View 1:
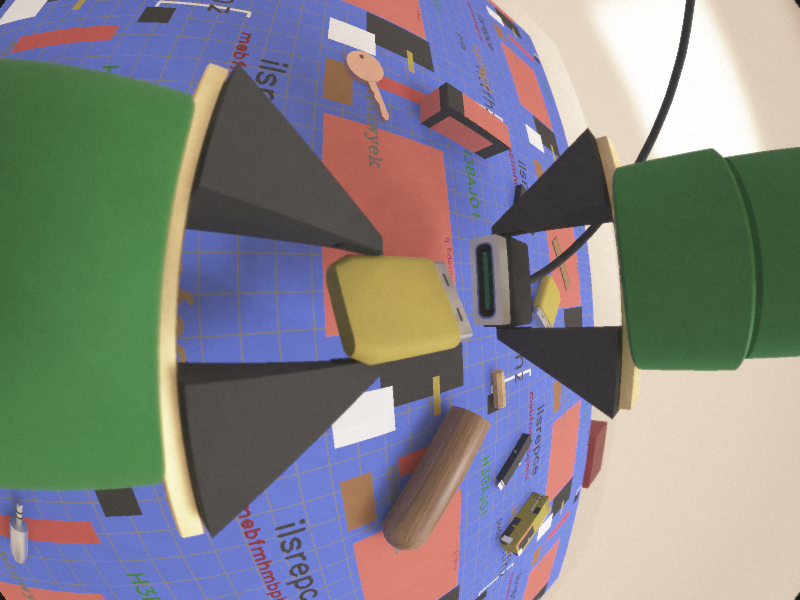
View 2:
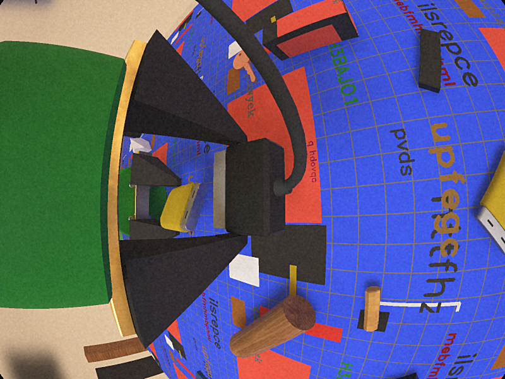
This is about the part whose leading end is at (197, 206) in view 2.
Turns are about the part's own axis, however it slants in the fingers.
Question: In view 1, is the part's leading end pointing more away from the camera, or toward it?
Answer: Away

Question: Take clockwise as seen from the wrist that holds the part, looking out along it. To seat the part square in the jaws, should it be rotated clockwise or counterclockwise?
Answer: Clockwise
